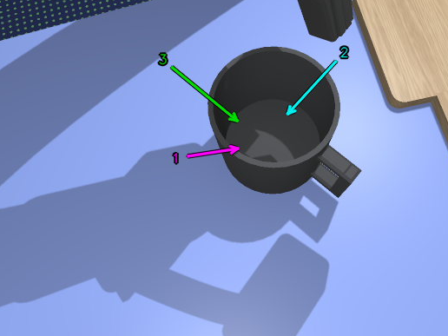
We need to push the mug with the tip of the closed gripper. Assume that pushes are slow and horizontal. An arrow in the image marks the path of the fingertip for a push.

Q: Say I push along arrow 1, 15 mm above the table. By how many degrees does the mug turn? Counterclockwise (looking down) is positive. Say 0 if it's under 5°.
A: 0
